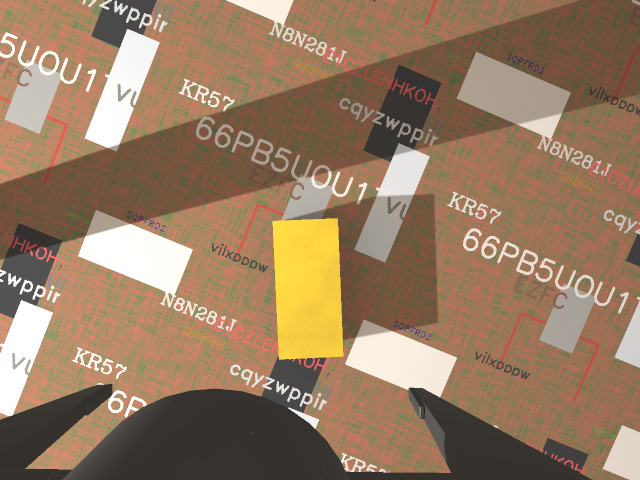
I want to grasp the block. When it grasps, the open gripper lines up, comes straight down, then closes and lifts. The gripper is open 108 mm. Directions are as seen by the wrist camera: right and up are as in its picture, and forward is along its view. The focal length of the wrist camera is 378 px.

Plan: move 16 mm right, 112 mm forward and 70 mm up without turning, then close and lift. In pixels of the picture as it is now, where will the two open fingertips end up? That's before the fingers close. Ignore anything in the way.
(230, 216) and (393, 218)

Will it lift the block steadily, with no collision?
No.

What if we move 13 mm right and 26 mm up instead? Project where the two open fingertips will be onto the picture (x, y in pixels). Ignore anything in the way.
(148, 317) and (443, 321)

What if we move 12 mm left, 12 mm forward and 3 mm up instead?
(100, 370) and (371, 373)

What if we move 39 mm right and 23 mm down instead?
(220, 452) and (515, 454)

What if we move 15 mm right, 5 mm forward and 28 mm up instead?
(160, 309) and (446, 313)
